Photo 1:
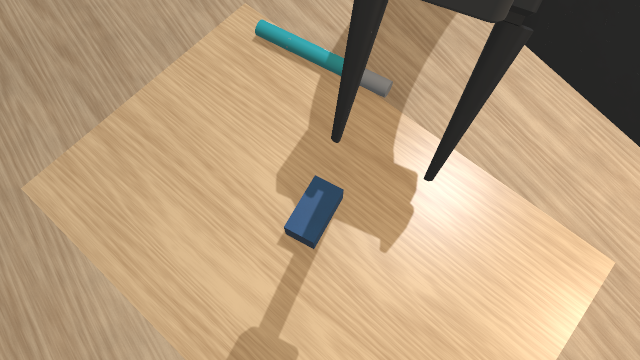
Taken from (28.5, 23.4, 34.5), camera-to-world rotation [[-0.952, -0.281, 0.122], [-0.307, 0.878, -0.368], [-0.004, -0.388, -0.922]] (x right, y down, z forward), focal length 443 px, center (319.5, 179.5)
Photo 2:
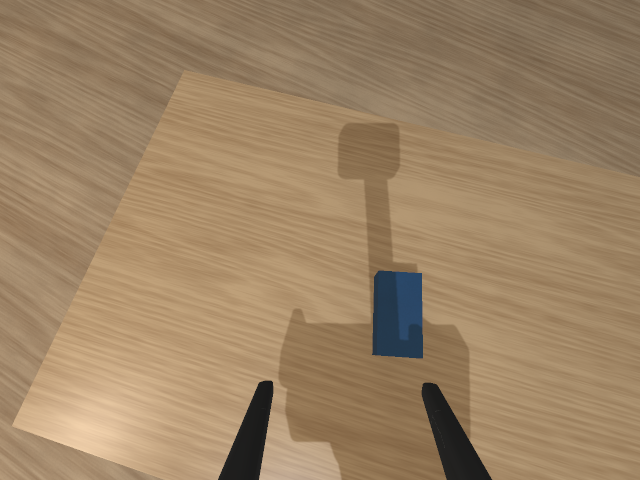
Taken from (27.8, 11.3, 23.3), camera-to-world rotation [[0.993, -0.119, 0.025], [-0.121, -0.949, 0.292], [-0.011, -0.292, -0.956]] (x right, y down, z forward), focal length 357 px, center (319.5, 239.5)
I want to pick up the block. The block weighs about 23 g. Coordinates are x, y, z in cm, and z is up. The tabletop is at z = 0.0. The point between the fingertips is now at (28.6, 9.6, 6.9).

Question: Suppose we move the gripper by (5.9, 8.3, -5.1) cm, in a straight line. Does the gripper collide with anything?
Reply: No

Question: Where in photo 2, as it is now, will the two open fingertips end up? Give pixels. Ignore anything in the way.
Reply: (366, 227) and (466, 228)

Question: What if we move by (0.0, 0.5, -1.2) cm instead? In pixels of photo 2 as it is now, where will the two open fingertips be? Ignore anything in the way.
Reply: (275, 372) and (412, 373)

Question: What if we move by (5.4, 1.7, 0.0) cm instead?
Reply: (391, 331) and (534, 332)

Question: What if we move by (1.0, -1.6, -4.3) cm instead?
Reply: (306, 408) and (425, 409)

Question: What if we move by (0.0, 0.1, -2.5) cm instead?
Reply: (280, 380) and (408, 382)
